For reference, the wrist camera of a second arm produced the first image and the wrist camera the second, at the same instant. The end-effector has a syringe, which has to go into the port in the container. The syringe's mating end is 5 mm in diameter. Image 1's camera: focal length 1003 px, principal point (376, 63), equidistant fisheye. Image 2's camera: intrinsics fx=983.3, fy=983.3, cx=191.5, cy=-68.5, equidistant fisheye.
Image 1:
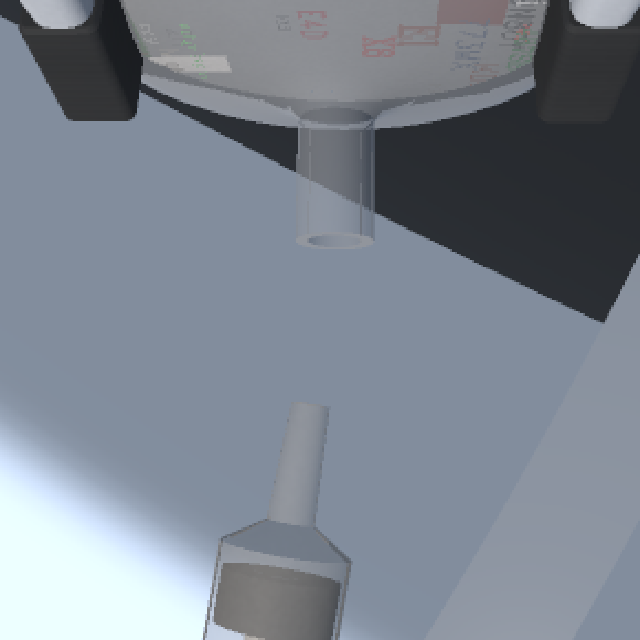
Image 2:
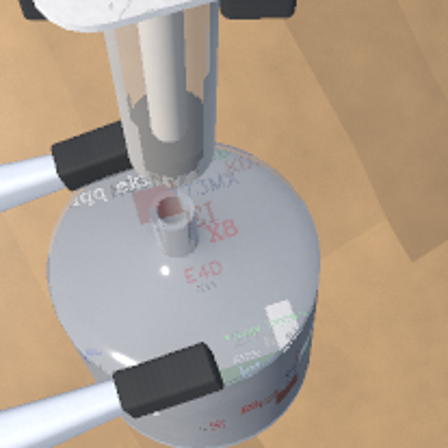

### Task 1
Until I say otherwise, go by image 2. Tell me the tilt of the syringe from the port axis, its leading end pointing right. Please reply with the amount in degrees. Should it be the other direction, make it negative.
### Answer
-2

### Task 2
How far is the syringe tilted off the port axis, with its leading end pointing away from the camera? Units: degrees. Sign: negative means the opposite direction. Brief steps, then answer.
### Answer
If it were straight, the syringe would be seen about 27° from end-on
It's seen about 19° from end-on
Its rear end leans 27 - 19 = 8° toward the camera, so its leading end points away from the camera
Final answer: 8

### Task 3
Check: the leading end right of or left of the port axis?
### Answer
right

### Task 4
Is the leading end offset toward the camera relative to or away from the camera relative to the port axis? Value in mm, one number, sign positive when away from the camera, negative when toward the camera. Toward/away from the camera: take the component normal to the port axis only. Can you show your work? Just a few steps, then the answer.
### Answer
Image 2: leading end at (174, 177), port at (171, 210)
Image 1: leading end at (310, 404), port at (334, 241)
Let g be the gap along the axis, d the offset away from image 2's camera, and s the offset to the right in image 2
s ≈ 1.6 mm
In image 2 it looks 5.5 mm out along the axis: 0.43 g + 0.9 d - 0.01 s = 5.5
In image 1 it looks 17.2 mm out along the axis: 0.97 g + 0.01 d + 0.23 s = 17.2
Solving: g = 17.4 mm, d = -2.2 mm
Final answer: -2.2

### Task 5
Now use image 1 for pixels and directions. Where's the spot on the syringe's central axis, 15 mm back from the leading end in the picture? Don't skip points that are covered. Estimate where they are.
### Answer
(286, 543)

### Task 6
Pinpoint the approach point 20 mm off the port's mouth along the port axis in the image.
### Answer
(332, 428)

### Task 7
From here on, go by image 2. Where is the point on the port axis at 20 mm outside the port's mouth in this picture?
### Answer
(161, 160)

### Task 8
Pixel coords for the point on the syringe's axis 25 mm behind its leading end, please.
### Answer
(169, 123)

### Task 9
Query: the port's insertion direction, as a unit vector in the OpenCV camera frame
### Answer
[0.07, 0.66, 0.75]

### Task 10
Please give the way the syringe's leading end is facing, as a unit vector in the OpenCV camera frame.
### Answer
[0.01, 0.54, 0.84]

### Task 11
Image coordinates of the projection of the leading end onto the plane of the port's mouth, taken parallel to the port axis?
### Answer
(182, 218)

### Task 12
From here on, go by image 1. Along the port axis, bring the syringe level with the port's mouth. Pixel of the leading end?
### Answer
(313, 243)

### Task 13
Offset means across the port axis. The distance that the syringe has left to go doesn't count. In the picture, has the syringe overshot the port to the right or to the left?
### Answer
It has overshot to the left.

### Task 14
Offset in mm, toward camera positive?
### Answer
-1.4 mm

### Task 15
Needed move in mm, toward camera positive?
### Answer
1.4 mm
